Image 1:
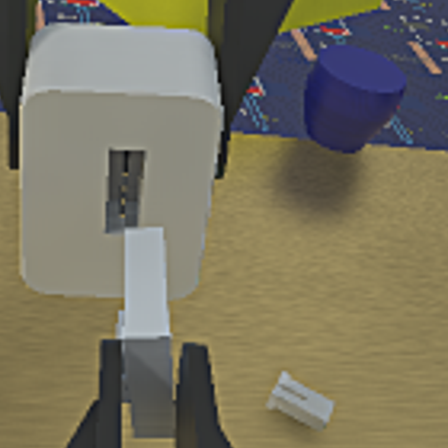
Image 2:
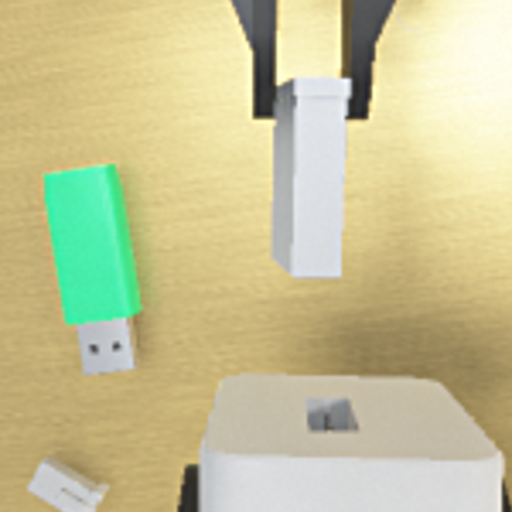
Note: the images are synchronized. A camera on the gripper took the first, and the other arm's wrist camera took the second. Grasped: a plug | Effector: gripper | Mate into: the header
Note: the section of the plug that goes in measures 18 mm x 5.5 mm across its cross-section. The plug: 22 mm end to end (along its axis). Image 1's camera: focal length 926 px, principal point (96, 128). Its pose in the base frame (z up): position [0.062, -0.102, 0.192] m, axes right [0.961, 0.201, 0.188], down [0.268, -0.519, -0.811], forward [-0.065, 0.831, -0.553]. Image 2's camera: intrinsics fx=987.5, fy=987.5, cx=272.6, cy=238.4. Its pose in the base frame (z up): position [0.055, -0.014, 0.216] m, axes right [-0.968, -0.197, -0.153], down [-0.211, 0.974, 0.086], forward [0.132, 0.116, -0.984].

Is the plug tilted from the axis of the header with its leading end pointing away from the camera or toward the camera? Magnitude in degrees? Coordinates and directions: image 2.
Away, 2.5°
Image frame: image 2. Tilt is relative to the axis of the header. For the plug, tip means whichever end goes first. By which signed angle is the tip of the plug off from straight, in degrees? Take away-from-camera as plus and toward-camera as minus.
+2.5°
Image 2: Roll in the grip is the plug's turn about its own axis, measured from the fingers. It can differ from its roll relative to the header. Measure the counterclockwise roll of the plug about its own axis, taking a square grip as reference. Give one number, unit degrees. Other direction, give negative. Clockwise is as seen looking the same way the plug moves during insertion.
7.8
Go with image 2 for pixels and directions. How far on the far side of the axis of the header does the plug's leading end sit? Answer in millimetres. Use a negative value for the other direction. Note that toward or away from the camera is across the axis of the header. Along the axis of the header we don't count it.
0.3
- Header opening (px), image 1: (124, 194)
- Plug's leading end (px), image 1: (147, 273)
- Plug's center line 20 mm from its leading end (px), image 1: (150, 377)
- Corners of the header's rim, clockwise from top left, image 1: (109, 149), (145, 151), (138, 235), (104, 234)
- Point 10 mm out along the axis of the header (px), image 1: (123, 236)
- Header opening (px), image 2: (330, 413)
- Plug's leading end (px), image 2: (303, 268)
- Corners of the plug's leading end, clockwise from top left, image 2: (270, 260), (313, 260), (340, 278), (291, 278)
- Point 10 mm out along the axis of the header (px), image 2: (332, 330)
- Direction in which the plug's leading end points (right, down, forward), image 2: [-0.02, 1.00, 0.09]
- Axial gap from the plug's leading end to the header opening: 17.3 mm
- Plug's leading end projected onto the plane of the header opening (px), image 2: (299, 411)
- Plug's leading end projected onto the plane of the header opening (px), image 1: (146, 197)
